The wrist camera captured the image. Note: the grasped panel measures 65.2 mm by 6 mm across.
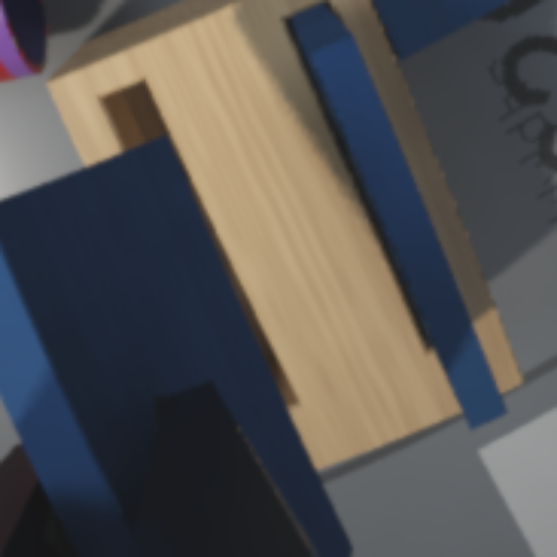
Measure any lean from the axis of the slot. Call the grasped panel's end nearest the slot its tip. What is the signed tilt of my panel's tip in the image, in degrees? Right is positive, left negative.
14°

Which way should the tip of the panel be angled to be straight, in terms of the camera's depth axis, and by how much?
Toward the camera, 7°

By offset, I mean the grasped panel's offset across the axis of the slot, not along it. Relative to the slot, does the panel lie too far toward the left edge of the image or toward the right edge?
It lies too far toward the right edge.

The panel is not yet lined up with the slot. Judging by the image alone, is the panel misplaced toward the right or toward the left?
Toward the right
